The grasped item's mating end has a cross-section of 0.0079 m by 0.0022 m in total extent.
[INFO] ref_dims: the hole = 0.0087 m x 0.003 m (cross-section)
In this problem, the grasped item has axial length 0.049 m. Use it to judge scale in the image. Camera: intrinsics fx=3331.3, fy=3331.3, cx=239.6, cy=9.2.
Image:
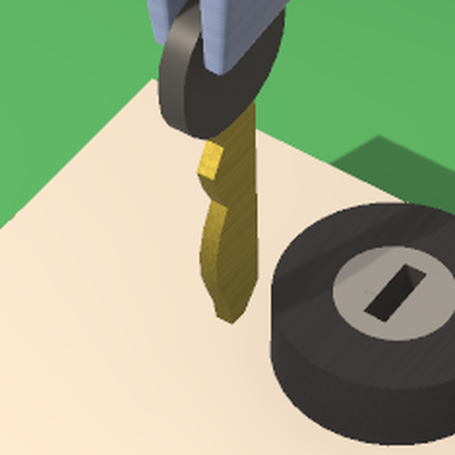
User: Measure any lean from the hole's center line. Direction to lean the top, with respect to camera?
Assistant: Toward the camera.
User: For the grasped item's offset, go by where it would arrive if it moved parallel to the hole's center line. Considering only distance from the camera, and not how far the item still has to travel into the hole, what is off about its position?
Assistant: It is too close to the camera
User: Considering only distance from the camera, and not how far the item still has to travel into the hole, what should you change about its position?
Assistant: Move it farther from the camera
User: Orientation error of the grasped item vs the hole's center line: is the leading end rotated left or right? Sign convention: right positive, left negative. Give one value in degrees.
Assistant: 1.1
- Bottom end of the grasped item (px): (230, 314)
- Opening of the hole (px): (395, 292)
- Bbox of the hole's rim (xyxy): [363, 263, 427, 323]
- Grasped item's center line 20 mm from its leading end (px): (226, 185)
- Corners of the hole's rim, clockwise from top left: (405, 263), (427, 274), (385, 323), (363, 311)
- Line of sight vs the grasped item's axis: 43.0 degrees
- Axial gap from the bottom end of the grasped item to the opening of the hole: 1.5 mm
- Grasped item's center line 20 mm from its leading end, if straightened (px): (230, 189)
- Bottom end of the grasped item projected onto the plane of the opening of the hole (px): (230, 323)
